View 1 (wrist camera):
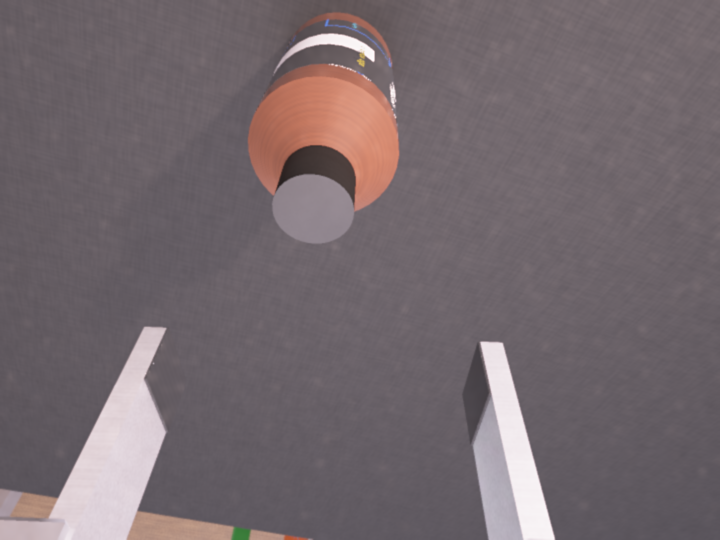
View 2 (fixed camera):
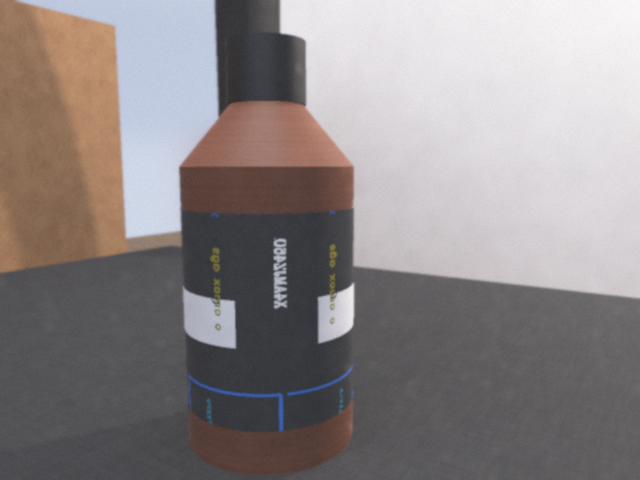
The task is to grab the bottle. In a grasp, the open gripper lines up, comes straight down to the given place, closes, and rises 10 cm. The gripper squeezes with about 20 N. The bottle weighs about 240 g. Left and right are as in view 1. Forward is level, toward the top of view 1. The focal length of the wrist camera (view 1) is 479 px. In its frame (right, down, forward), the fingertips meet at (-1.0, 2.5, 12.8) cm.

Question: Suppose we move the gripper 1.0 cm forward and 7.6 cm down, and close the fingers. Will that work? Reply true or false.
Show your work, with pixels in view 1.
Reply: Open fingertips: (234, 179) and (442, 189)
Their height above the table: 12.3 cm
Way in: clear.
The fingers overlap it by 2.0 cm from their tips.
Width at the pads: 2.8 cm
Once gripped, the pads press on it head-on.
Weight: about 240 g
Center of mass: (330, 113), 0.2 cm horizontally from the middle of where it's gripped
The pads can hold that.
Answer: true

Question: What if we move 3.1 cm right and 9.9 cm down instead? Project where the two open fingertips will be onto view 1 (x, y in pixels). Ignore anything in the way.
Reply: (325, 175) and (508, 183)

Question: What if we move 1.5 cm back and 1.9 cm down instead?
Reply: (209, 341) and (453, 352)

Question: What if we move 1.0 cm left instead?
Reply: (140, 356) and (430, 369)
